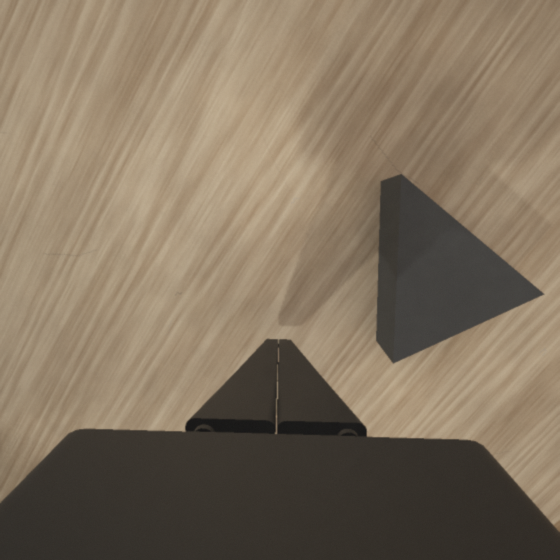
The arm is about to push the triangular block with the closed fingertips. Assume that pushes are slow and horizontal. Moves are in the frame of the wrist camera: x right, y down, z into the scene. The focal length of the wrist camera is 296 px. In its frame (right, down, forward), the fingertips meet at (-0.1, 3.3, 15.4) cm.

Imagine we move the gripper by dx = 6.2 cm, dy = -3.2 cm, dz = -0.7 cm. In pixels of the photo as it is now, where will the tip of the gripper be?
(403, 281)

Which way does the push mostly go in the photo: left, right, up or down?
right

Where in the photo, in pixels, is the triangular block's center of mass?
(432, 275)

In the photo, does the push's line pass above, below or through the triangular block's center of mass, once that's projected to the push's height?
Through it

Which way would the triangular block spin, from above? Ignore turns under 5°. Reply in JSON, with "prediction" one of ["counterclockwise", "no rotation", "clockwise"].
{"prediction": "no rotation"}

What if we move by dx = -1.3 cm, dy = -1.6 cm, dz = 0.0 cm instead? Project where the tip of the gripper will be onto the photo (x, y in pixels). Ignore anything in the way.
(253, 312)
